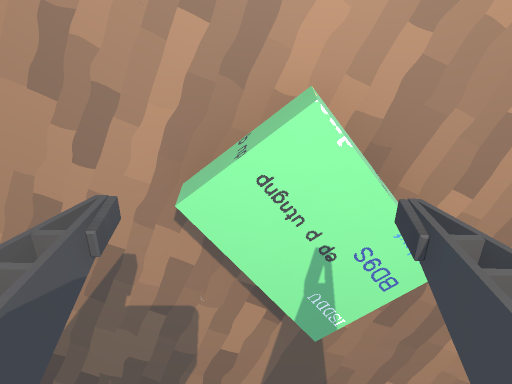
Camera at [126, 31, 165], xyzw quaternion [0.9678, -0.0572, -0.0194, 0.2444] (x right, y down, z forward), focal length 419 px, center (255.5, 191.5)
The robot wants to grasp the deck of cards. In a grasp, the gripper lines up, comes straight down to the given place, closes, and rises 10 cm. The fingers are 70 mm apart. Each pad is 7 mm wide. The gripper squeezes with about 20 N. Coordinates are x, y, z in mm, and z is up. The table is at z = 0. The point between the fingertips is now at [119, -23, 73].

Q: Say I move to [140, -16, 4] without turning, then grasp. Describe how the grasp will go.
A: It slips out as the fingers close.
